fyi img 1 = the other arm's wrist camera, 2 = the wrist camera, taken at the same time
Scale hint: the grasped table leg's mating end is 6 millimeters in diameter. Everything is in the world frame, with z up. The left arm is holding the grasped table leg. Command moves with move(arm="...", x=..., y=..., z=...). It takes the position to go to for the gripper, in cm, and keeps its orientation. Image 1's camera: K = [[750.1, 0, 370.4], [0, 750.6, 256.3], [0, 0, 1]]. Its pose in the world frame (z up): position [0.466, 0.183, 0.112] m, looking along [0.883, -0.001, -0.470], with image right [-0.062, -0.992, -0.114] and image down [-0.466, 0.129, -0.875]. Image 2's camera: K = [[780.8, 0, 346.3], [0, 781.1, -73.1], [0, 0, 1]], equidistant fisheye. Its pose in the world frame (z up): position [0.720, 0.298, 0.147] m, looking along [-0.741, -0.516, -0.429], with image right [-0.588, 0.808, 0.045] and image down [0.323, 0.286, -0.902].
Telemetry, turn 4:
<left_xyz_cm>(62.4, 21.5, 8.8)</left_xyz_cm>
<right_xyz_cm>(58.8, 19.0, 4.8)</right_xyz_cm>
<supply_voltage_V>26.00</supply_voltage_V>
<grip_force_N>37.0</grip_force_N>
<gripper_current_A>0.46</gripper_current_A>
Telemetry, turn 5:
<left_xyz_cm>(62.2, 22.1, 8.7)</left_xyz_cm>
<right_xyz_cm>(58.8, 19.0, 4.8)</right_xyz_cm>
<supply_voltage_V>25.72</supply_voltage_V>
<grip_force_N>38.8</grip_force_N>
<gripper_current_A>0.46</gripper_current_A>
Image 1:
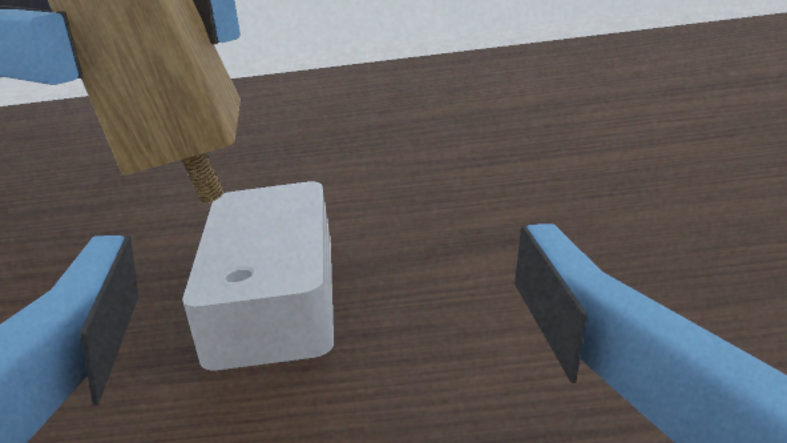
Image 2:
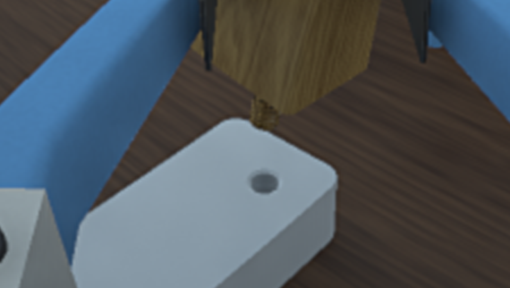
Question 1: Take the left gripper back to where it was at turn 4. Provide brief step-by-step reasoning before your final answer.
Now at (62.2, 22.1, 8.7)
Move by (0.2, -0.6, 0.1)
x: 62.2 + 0.2 = 62.4
y: 22.1 - 0.6 = 21.5
z: 8.7 + 0.1 = 8.8
So: move(arm="left", x=62.4, y=21.5, z=8.8)
